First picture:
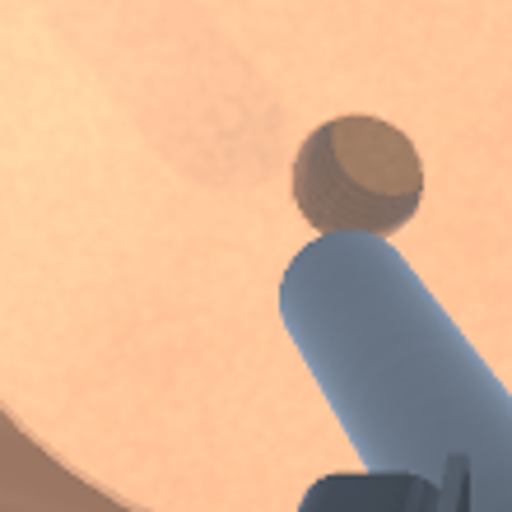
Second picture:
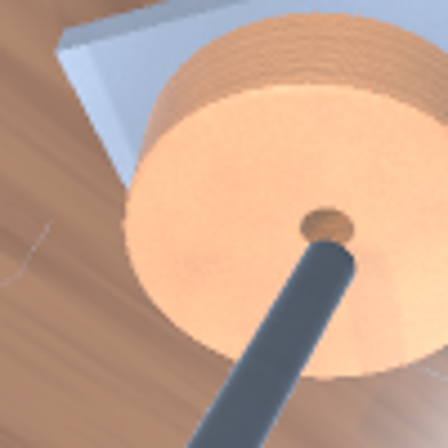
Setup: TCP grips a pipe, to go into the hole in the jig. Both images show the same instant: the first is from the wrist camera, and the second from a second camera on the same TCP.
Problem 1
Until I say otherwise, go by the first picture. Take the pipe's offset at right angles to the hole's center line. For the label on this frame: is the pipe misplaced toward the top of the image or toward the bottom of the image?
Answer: Bottom

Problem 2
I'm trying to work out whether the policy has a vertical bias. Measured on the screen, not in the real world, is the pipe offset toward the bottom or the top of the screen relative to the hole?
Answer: Bottom

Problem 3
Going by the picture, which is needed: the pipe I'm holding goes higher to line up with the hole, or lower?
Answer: higher

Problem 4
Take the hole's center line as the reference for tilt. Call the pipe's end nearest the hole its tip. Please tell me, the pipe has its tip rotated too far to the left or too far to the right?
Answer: Too far to the left.

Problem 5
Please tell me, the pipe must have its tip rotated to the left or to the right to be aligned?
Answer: To the right.

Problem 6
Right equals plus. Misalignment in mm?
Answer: 1.0 mm

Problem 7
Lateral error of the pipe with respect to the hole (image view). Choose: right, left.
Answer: Right

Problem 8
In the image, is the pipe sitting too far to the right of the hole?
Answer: Yes
